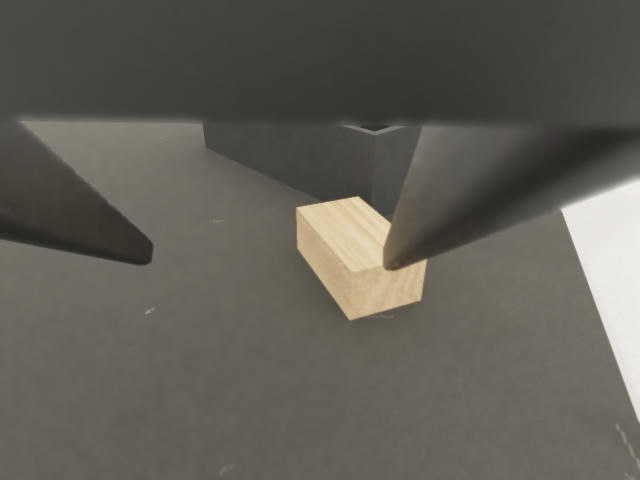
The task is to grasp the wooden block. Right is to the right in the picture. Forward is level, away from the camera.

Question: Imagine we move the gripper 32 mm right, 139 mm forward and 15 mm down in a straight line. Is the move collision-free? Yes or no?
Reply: No
